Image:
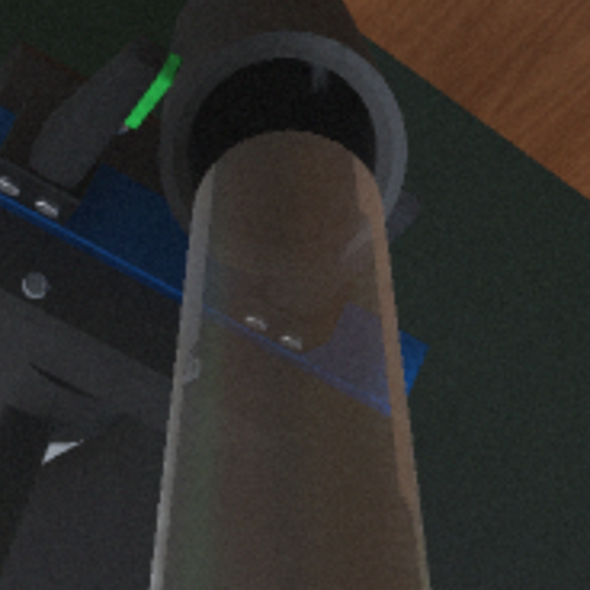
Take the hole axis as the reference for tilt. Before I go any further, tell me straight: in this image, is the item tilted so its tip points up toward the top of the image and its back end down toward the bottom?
Yes

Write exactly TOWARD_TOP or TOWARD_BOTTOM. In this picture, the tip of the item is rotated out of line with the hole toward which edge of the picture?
TOWARD_TOP

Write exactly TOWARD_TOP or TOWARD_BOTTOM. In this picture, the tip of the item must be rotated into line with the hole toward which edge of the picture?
TOWARD_BOTTOM

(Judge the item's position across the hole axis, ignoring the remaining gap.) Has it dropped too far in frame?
Yes

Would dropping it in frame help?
No

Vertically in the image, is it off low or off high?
Low

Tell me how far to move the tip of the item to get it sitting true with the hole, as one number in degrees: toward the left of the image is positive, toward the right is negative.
2°

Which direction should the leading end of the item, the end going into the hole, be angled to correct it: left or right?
left

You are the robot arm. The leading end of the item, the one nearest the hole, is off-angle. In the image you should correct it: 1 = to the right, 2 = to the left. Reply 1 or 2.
2
